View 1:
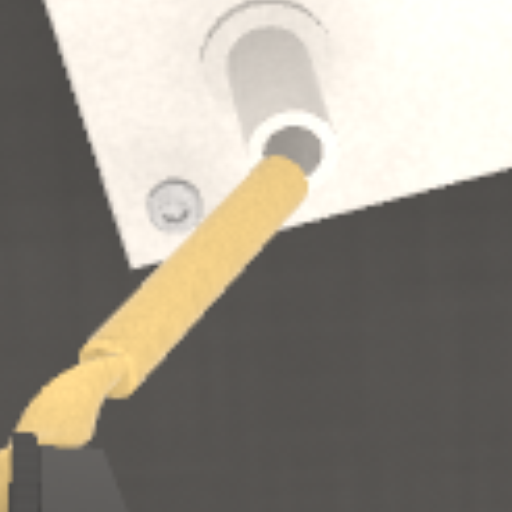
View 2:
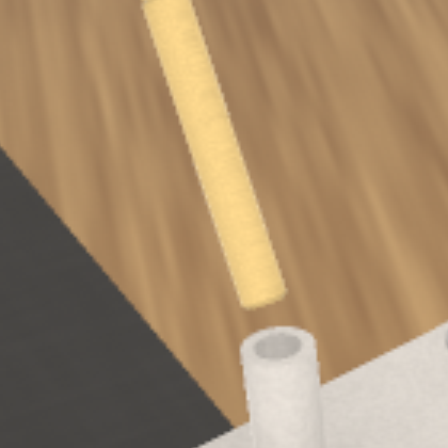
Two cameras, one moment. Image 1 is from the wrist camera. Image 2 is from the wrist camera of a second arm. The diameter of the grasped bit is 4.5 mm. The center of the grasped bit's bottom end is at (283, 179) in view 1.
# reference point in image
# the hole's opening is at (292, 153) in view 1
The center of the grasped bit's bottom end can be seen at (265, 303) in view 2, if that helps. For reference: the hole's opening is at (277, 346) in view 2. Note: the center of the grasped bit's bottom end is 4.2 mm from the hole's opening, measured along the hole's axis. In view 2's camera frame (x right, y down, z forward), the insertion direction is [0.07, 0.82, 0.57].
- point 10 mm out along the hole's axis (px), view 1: (308, 209)
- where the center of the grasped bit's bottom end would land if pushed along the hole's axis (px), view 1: (277, 156)

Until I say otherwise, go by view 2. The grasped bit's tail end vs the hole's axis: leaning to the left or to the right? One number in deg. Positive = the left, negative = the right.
11

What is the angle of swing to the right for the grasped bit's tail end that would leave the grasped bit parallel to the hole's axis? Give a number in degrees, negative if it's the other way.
11

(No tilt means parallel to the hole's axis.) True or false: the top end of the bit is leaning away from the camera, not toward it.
True

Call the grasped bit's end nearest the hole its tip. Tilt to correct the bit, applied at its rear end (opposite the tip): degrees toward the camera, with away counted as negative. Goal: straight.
28°
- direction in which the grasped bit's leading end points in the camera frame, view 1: [0.55, -0.38, 0.74]

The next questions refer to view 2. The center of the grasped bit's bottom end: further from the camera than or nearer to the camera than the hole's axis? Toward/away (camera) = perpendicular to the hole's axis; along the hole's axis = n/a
further

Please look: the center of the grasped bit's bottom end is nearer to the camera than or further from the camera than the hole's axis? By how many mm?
further, 1.1 mm

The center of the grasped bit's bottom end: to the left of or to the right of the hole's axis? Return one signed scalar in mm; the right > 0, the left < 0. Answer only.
-0.6

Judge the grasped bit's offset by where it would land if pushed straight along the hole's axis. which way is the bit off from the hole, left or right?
left
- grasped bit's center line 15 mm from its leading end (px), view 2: (215, 152)
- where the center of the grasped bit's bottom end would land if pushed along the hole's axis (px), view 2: (270, 341)
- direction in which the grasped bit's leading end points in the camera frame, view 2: [0.31, 0.94, 0.13]
